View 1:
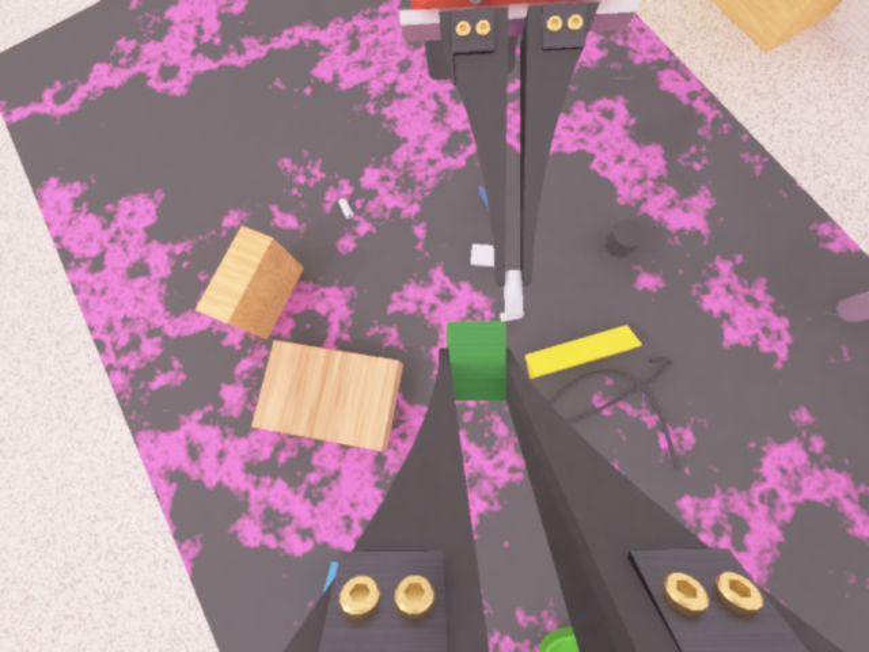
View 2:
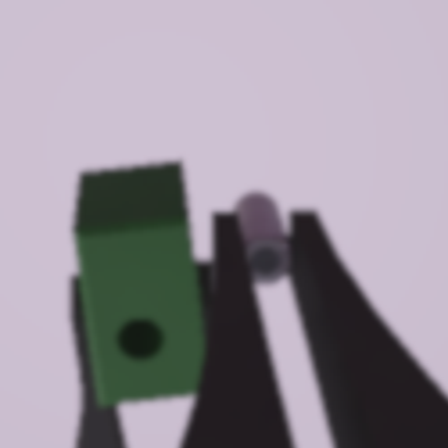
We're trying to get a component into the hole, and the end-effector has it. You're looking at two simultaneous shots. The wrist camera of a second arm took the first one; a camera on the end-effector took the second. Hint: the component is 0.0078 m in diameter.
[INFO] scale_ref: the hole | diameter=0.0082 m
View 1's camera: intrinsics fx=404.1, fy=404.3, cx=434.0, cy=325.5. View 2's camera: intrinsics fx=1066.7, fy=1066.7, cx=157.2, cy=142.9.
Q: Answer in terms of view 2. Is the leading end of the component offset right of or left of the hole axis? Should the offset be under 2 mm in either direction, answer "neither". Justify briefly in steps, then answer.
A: Tip at (255, 214), hole at (140, 339)
Gap along the axis ≈ 2.5 mm
Pushed straight in, it lands at (254, 208)
Its miss has a component of 129.8 px right
Scale that way ≈ 5.92 px/mm
Offset = 129.8 / 5.92 = 21.9 mm
Final answer: Right
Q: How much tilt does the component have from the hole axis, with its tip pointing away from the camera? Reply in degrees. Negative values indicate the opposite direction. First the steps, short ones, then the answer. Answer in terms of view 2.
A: If it were straight, the component would be seen about 24° from end-on
It's seen about 20° from end-on
Its rear end leans 24 - 20 = 4° toward the camera, so its tip points away from the camera
Final answer: 4
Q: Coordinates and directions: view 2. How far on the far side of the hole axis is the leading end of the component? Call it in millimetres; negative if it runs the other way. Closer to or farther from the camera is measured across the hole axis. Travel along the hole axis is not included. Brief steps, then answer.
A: View 2: tip at (255, 214), hole at (140, 339)
View 1: tip at (514, 316), hole at (471, 321)
Let g be the gap along the axis, d the offset away from view 2's camera, and s the offset to the right in view 2
s ≈ 21.9 mm
In view 2 it looks -19.7 mm out along the axis: 0.49 g + 0.86 d - 0.1 s = -19.7
In view 1 it looks 2.4 mm out along the axis: 1.0 g + 0.01 d = 2.4
Solving: g = 2.6 mm, d = -21.9 mm
Final answer: -21.9
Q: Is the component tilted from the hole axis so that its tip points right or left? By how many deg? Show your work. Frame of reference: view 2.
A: Tip at (255, 214)
10 mm back along its center line: (260, 236)
If it were straight, that would be at (263, 239)
The difference has a component of 2.1 px left
At about 6.49 px/mm, that's 2.1 / 6.49 = 0.3 mm
Its rear end leans asin(0.3 / 10) = 2° that way, so its tip points right
Final answer: 2° right
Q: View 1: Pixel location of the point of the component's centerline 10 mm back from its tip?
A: (513, 293)
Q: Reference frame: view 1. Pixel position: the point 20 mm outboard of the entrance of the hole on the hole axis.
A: (471, 270)
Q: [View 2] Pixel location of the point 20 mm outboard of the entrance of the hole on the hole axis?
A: (141, 404)
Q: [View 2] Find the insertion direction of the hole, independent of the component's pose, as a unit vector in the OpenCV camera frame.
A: [-0.02, -0.33, 0.95]
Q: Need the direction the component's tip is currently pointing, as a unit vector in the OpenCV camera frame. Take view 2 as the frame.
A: [0.01, -0.28, 0.96]
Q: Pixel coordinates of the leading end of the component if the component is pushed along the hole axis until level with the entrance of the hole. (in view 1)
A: (514, 321)
